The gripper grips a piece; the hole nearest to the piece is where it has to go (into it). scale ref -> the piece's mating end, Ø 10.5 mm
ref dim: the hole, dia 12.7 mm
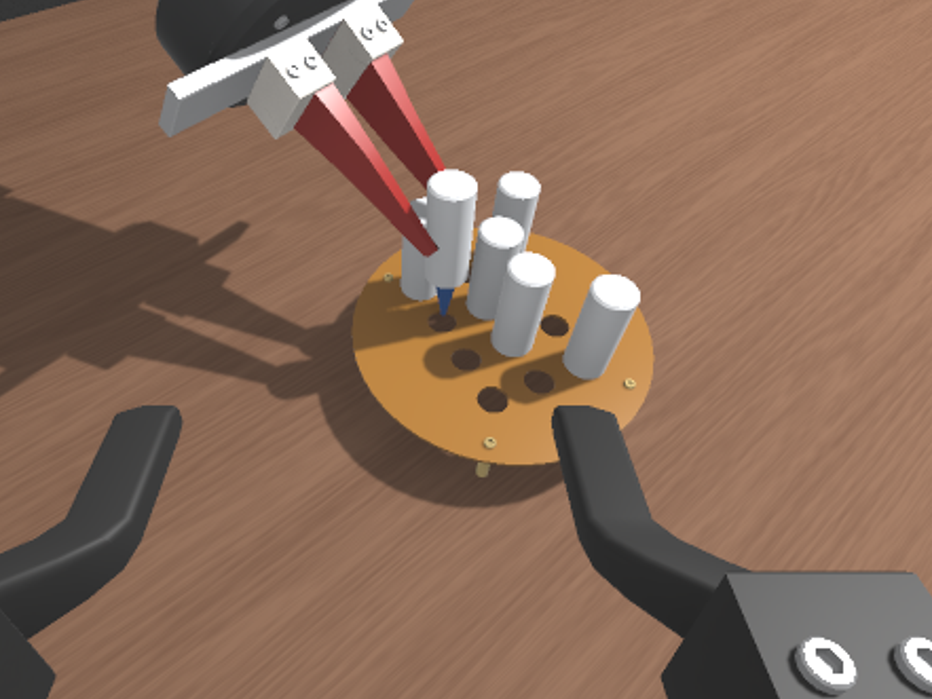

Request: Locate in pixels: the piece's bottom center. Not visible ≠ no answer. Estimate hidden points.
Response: [443, 313]

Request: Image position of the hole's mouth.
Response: [442, 321]

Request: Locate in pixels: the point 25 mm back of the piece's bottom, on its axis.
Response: [446, 272]

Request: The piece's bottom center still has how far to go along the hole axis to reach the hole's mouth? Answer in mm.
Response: 1.7 mm

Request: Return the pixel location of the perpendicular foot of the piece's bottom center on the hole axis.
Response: [442, 318]

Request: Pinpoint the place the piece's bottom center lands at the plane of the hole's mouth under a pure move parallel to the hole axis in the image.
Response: [443, 316]

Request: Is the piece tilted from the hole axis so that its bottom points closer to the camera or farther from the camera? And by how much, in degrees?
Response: 1 deg closer

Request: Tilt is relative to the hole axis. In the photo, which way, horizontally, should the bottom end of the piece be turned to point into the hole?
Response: Left

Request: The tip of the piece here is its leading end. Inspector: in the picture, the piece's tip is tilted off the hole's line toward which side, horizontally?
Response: Right

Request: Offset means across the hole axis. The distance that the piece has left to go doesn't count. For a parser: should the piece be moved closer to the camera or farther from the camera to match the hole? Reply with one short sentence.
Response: It should be moved closer to the camera.

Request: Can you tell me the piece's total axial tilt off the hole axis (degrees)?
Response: 2
